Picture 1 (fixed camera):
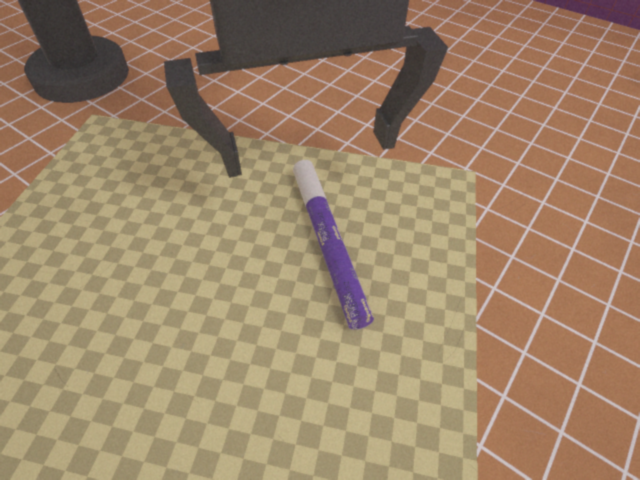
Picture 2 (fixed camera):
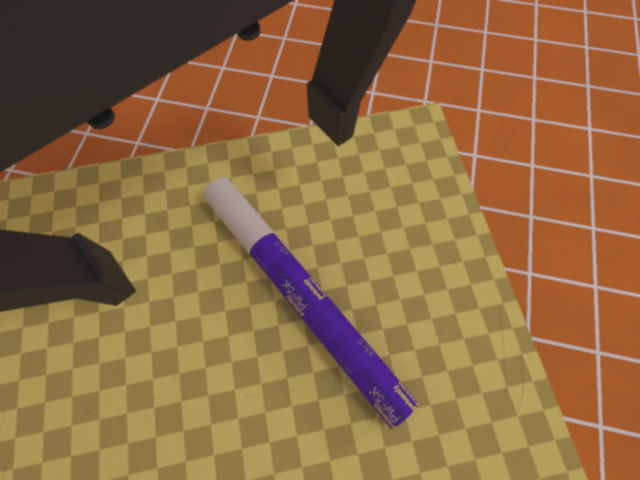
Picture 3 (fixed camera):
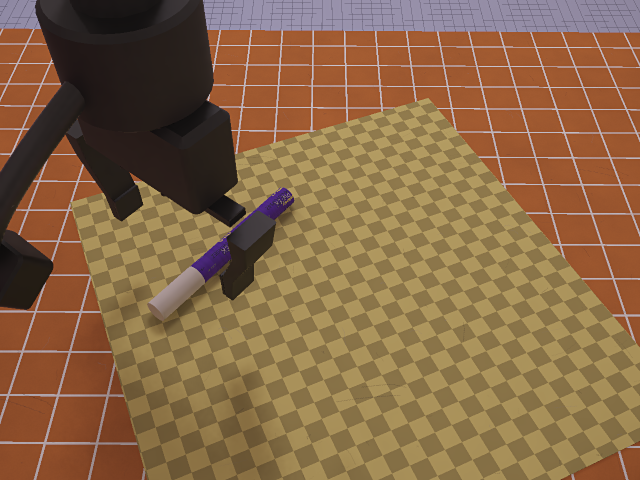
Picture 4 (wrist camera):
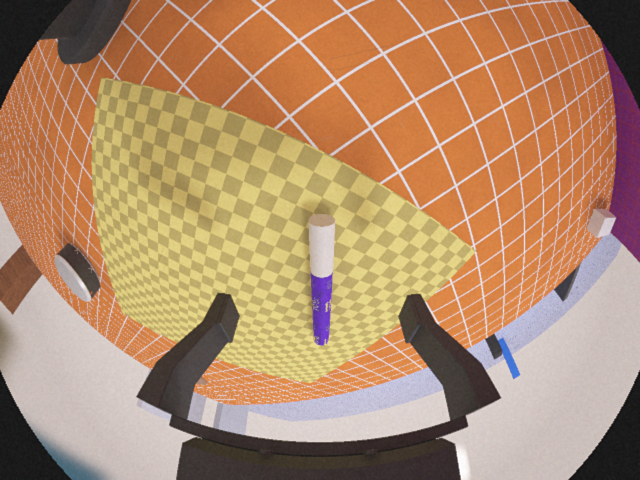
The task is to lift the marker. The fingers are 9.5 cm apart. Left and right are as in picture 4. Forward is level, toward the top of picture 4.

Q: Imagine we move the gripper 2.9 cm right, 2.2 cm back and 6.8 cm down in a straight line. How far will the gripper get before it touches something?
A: About 5.8 cm
